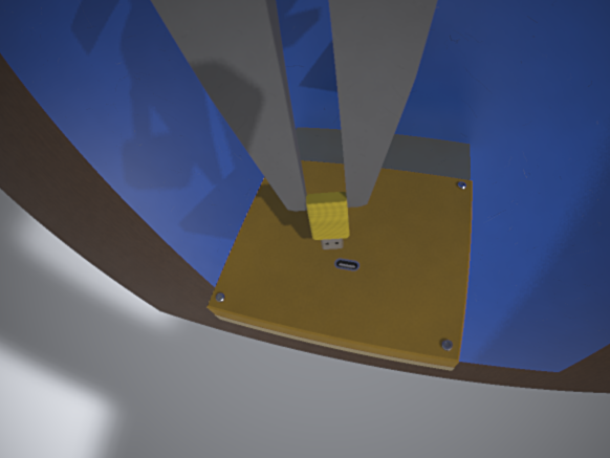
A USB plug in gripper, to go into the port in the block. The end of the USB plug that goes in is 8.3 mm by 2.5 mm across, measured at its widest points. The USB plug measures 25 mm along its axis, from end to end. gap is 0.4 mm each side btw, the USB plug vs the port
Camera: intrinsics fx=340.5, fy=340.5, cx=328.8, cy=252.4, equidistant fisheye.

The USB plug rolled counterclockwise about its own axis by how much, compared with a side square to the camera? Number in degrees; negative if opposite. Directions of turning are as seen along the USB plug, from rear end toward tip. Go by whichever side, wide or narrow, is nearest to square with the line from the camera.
-5
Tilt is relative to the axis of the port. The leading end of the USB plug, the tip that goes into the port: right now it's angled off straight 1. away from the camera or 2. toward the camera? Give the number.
2
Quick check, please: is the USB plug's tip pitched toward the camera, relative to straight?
Yes
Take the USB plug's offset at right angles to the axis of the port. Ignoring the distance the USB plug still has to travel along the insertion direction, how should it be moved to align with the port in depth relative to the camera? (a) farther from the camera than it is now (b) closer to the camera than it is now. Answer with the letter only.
b
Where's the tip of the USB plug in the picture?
[332, 246]
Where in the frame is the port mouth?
[346, 264]
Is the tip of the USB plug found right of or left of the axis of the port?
Left
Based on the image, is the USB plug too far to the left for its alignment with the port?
Yes
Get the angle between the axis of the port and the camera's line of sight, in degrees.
28°
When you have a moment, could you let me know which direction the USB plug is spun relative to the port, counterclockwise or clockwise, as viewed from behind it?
Counterclockwise
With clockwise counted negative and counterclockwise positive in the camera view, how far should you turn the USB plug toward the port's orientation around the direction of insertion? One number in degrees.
-16°
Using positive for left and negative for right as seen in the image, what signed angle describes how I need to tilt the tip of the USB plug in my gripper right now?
-5°
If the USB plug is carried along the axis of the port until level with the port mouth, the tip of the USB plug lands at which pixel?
[336, 261]
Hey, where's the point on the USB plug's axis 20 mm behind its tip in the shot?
[327, 208]
